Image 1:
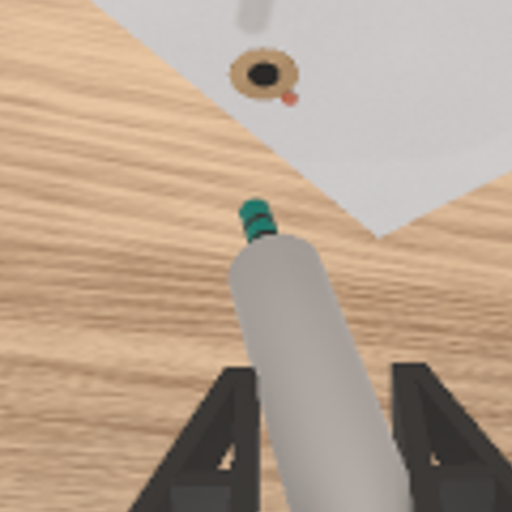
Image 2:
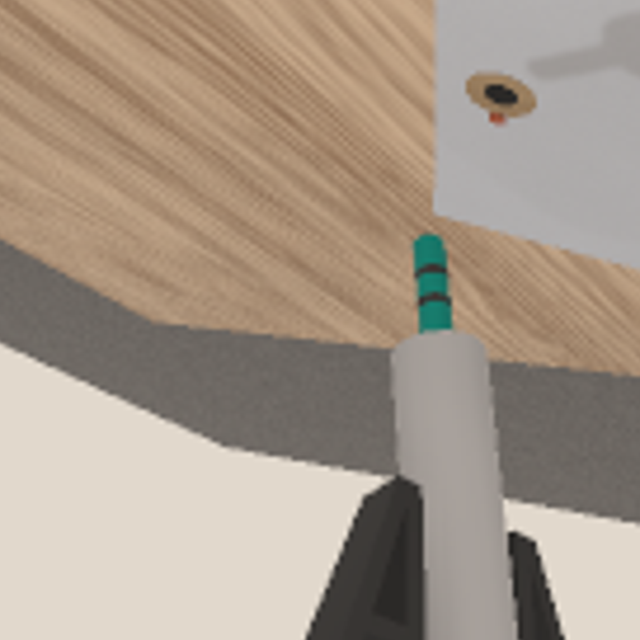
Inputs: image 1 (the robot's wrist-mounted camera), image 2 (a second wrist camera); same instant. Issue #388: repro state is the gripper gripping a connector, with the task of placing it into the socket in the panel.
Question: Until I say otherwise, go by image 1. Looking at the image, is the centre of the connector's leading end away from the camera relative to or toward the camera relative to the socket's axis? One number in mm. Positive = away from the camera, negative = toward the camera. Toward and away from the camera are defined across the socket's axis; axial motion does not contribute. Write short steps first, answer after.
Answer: Image 1: leading end at [253, 209], socket at [263, 74]
Image 2: leading end at [428, 240], socket at [500, 95]
Let g be the gap along the axis, d the offset away from image 1's camera, and s the offset to the right in image 1
s ≈ -1.2 mm
In image 1 it looks 14.6 mm out along the axis: 0.68 g + 0.73 d = 14.6
In image 2 it looks -2.7 mm across the axis (right is positive): -0.56 d + 0.83 s = -2.7
Solving: g = 18.2 mm, d = 3.0 mm
Answer: 3.0
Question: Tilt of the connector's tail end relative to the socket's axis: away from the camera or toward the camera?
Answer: toward
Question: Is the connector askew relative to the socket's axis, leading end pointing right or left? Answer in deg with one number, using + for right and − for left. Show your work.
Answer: Leading end at [253, 209]
30 mm back along its center line: [306, 368]
If it were straight, that would be at [254, 447]
The difference has a component of 51.5 px right
At about 10.74 px/mm, that's 51.5 / 10.74 = 4.8 mm
Its tail end leans asin(4.8 / 30) = 9° that way, so its leading end points left
Answer: -9
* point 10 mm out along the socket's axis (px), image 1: [264, 136]
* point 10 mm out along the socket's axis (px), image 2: [476, 173]
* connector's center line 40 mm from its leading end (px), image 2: [461, 600]
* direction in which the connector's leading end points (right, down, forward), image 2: [-0.08, -0.89, 0.44]
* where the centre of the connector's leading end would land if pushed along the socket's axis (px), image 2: [474, 95]
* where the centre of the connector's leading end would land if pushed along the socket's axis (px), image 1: [253, 93]
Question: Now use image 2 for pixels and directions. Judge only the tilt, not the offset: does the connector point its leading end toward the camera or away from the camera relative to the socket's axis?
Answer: away
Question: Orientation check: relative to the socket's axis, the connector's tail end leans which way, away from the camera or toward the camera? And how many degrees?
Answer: toward, 12 degrees
